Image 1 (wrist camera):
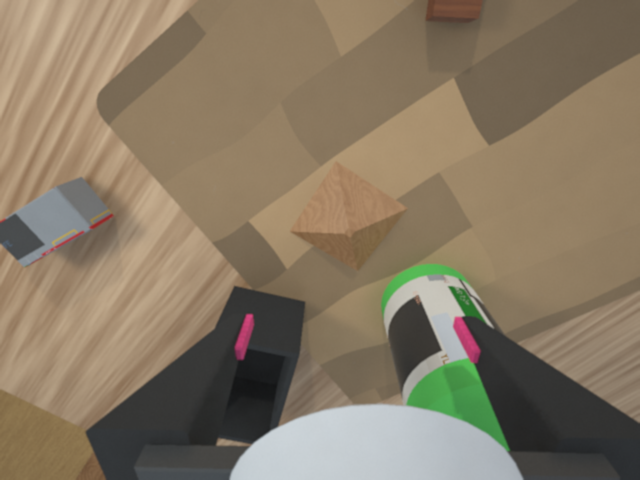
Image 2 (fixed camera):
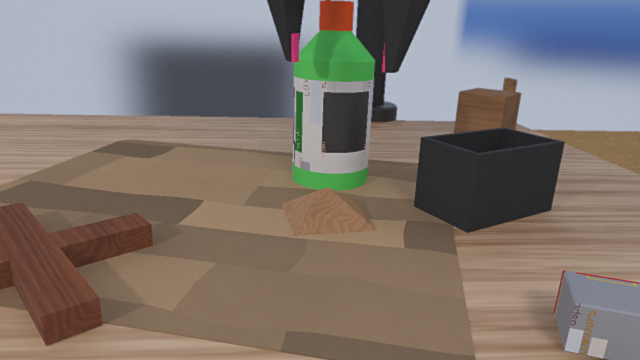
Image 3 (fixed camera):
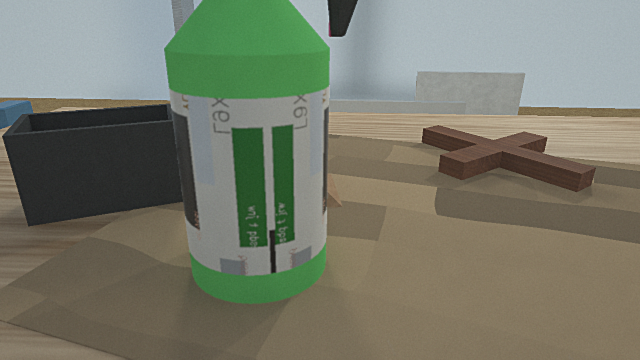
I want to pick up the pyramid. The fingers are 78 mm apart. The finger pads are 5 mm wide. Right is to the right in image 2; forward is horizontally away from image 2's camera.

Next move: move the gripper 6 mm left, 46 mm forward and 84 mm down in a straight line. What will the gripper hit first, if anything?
The bottle
